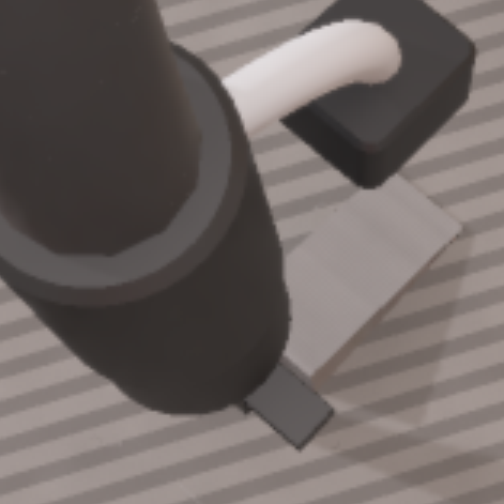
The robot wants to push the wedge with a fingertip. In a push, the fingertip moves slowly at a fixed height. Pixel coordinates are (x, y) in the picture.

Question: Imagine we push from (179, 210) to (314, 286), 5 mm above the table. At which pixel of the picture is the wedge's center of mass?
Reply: (331, 292)

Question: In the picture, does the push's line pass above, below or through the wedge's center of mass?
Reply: Through it

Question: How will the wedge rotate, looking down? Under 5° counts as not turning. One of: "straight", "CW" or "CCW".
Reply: straight
